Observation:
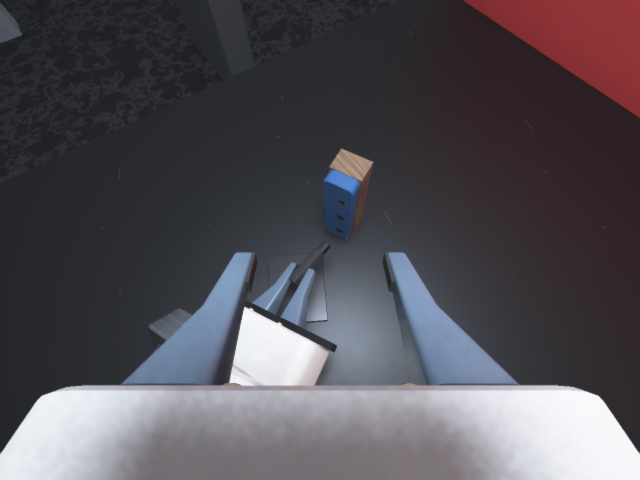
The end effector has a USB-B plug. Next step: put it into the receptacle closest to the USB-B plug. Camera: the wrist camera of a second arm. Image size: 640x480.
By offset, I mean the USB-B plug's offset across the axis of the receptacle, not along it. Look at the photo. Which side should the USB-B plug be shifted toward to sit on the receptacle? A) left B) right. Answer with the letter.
A

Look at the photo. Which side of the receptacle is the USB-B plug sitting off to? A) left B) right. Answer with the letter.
B

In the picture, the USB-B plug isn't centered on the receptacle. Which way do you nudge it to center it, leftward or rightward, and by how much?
Leftward, 2.5 mm

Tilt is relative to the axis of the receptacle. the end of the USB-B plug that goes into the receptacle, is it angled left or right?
right
